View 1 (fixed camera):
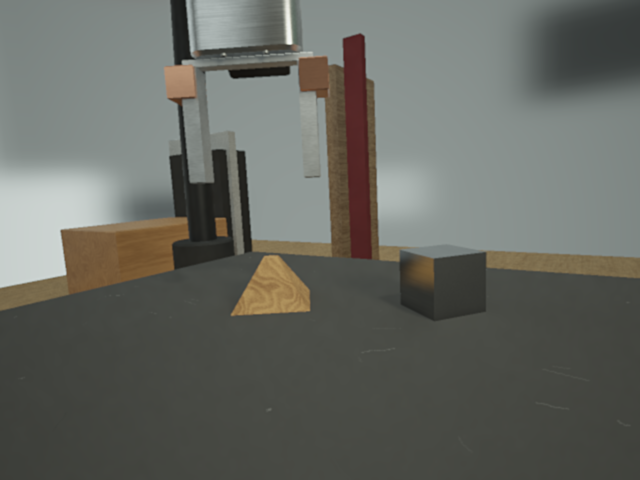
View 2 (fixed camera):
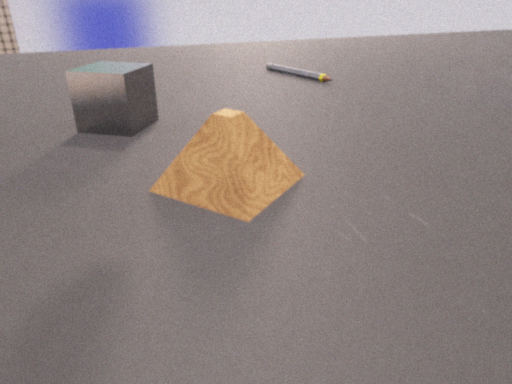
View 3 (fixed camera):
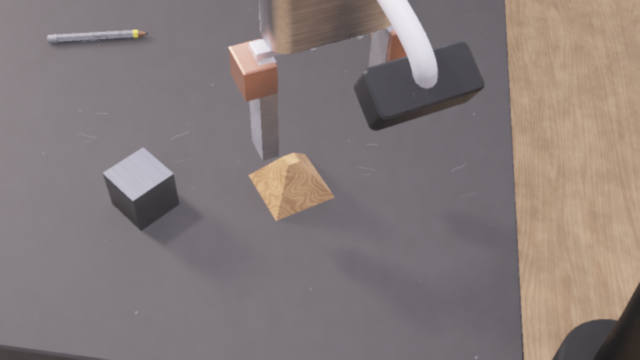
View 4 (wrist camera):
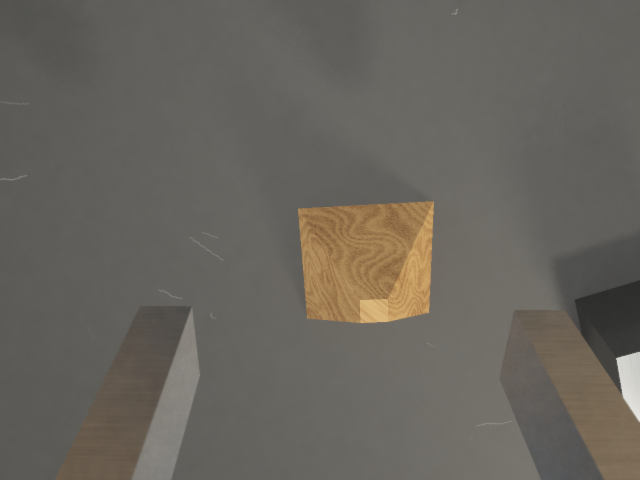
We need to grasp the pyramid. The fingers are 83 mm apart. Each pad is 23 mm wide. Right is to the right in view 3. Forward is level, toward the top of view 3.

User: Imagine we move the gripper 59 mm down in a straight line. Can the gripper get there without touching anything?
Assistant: Yes.
